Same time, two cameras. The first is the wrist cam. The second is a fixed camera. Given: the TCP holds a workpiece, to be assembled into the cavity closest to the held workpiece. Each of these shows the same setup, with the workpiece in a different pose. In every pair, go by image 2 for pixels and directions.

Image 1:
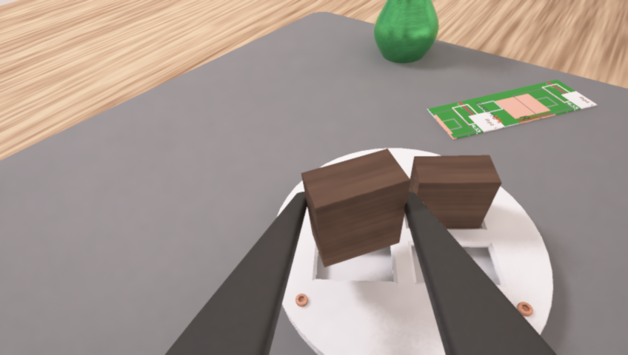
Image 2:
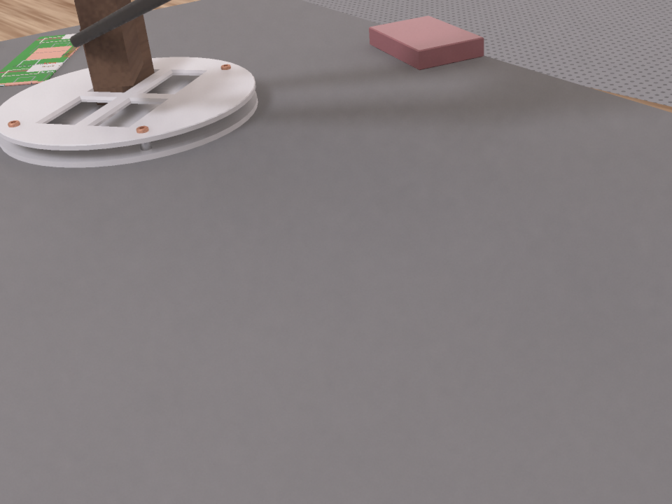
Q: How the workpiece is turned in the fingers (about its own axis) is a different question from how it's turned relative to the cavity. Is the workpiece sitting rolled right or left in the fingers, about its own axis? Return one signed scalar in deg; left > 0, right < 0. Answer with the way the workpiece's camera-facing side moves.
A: -21
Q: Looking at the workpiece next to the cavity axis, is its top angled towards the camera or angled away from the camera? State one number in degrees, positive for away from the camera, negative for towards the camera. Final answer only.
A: 0
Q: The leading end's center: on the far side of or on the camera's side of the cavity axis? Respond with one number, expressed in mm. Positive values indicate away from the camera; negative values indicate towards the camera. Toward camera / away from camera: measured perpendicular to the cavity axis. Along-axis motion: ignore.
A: 0.7
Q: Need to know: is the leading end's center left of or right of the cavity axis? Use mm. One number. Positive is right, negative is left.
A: -0.5
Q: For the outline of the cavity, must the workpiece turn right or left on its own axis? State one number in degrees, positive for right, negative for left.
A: -21
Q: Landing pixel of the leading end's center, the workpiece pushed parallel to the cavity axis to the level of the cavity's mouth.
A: [127, 111]
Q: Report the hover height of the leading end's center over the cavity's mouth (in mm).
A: 16.4

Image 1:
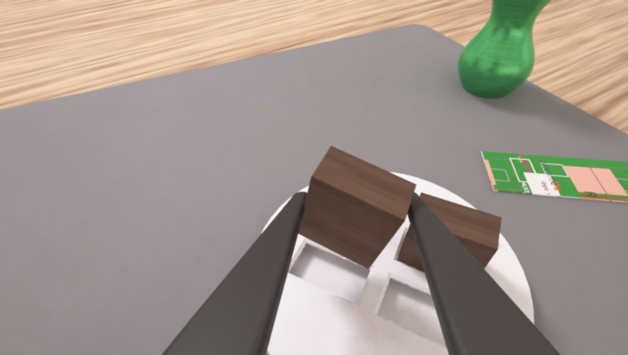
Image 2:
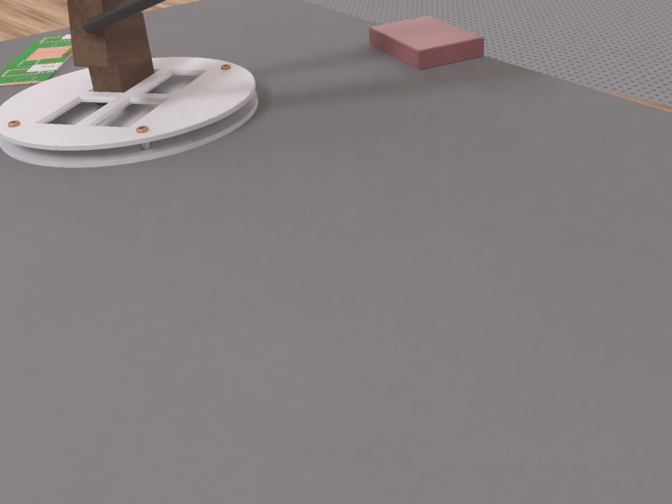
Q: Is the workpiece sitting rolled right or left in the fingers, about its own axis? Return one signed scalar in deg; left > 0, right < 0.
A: 21
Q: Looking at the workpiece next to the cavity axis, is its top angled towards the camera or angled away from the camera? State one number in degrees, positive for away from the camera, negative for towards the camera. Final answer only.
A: 11
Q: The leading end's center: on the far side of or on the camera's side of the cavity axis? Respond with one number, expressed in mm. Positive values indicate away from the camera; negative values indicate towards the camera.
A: 4.8
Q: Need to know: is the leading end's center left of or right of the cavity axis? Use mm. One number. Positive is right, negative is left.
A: -3.4
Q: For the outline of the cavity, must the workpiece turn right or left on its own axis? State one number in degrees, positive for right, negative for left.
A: -2
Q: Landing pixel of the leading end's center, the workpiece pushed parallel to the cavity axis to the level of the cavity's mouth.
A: [120, 109]
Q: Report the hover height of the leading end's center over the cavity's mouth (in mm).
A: 21.6

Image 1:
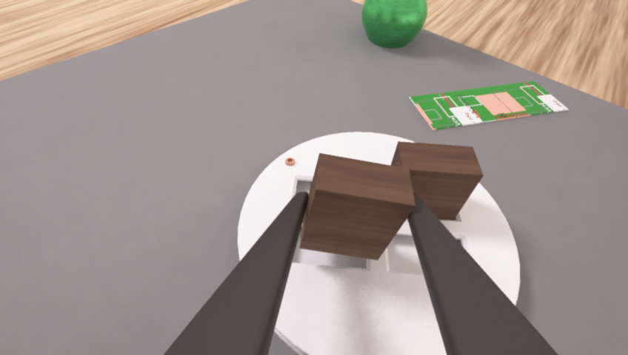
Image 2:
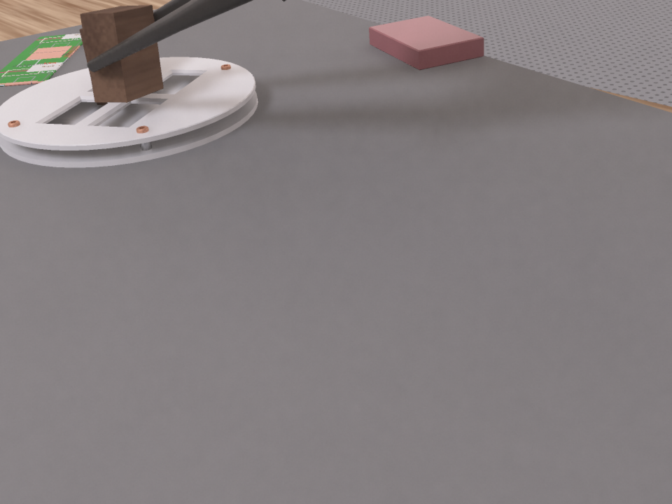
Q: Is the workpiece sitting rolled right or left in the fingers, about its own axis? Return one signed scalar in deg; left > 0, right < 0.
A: 0
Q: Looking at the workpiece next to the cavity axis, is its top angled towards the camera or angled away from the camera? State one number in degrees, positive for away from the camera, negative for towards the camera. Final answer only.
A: 7
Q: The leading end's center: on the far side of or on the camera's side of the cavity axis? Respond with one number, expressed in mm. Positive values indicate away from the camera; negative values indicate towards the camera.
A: 4.1
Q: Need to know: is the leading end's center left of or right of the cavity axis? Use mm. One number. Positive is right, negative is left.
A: 2.1
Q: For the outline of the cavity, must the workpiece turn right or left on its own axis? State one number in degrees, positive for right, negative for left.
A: 0
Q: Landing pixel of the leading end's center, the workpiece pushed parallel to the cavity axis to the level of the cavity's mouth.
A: [133, 108]
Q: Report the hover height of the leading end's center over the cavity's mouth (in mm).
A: 6.2
